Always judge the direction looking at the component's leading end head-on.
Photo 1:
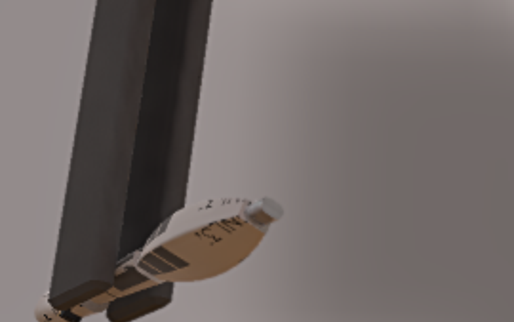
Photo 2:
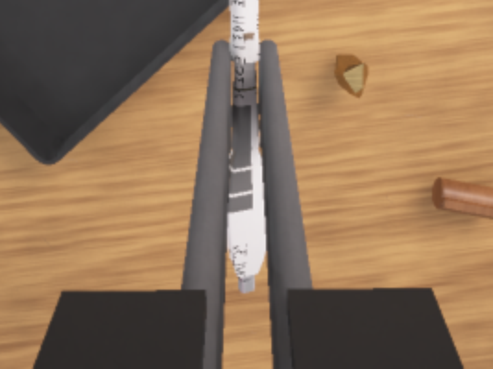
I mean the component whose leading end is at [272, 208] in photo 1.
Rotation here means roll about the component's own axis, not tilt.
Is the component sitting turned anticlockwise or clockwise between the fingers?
clockwise
